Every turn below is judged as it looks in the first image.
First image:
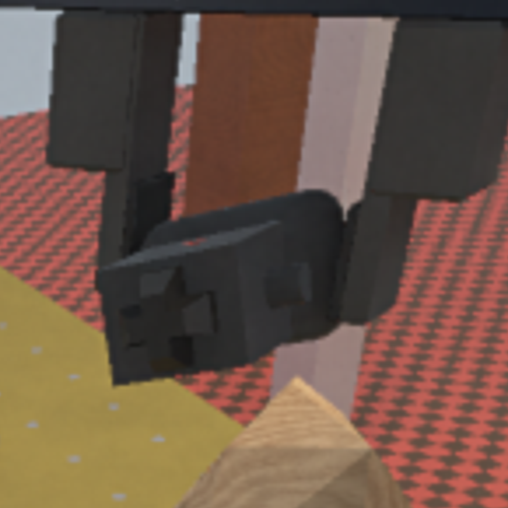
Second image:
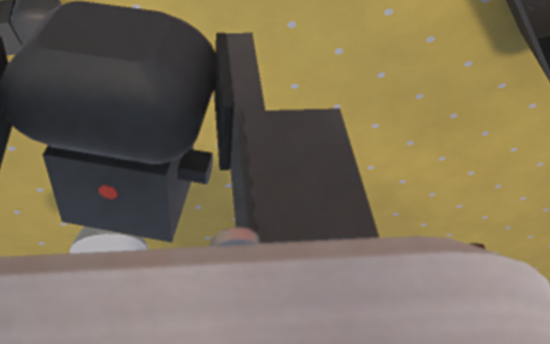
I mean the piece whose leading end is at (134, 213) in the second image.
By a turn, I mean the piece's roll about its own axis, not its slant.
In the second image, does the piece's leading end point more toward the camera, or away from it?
Away
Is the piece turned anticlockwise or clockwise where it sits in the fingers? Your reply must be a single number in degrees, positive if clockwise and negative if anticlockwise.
-15.9
